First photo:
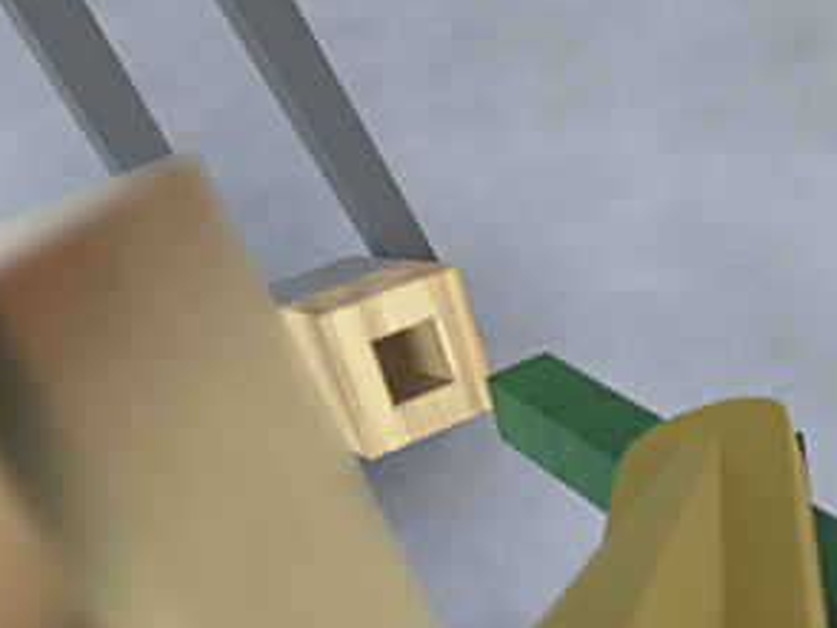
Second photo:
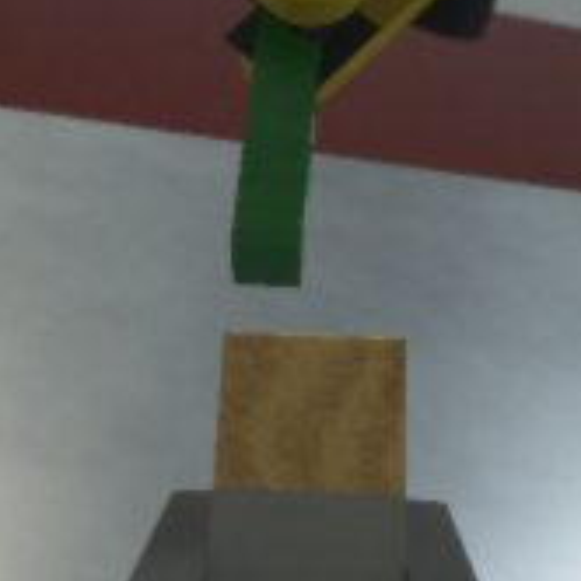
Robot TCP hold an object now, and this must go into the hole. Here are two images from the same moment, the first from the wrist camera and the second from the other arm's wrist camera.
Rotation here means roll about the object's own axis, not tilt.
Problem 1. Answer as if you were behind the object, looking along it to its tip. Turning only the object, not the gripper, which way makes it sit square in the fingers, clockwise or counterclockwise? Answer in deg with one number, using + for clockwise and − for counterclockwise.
-6

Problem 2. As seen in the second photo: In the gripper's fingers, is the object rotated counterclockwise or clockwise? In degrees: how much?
counterclockwise, 6°

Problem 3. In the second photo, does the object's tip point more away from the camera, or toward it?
toward
